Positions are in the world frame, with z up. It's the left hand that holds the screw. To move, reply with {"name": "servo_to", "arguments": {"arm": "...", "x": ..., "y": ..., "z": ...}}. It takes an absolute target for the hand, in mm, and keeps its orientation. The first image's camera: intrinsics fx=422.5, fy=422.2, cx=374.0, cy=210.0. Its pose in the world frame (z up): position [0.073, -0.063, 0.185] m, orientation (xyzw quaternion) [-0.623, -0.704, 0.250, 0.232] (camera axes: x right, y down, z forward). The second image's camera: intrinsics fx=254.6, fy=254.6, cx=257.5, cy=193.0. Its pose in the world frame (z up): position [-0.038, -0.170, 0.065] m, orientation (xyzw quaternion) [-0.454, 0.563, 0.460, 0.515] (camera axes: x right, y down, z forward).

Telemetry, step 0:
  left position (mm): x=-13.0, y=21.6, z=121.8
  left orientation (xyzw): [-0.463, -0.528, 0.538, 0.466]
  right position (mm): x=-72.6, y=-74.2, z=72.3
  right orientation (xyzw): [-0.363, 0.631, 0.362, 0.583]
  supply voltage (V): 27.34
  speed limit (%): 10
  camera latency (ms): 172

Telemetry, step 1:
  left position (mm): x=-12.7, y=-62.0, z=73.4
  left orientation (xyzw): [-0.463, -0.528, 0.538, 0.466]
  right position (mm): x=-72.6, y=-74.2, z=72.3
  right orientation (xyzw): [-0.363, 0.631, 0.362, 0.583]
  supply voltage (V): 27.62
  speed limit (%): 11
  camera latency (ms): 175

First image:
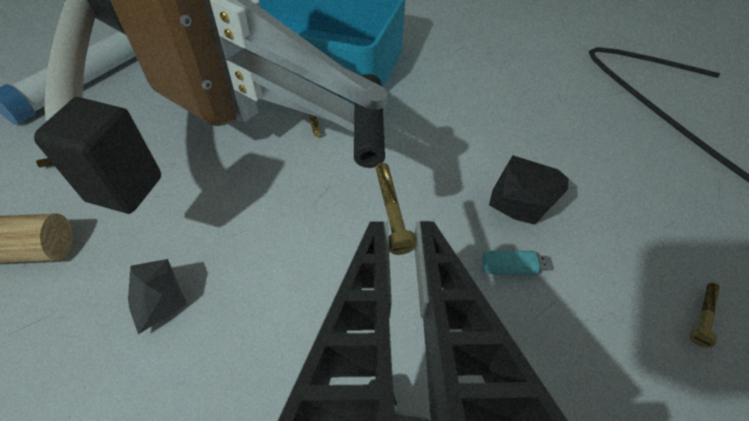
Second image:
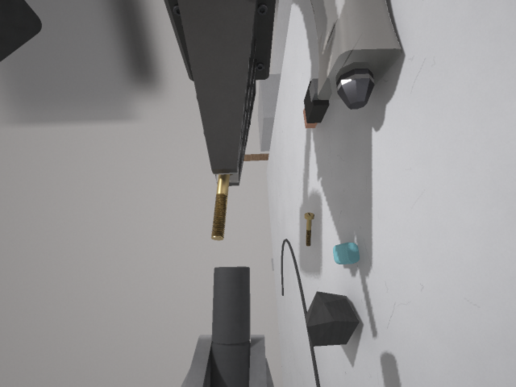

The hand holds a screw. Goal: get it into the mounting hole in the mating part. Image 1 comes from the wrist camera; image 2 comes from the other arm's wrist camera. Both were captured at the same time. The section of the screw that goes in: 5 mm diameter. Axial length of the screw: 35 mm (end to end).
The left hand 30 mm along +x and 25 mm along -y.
{"name": "servo_to", "arguments": {"arm": "left", "x": 17.3, "y": -87.0, "z": 73.4}}

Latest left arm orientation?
[-0.463, -0.528, 0.538, 0.466]
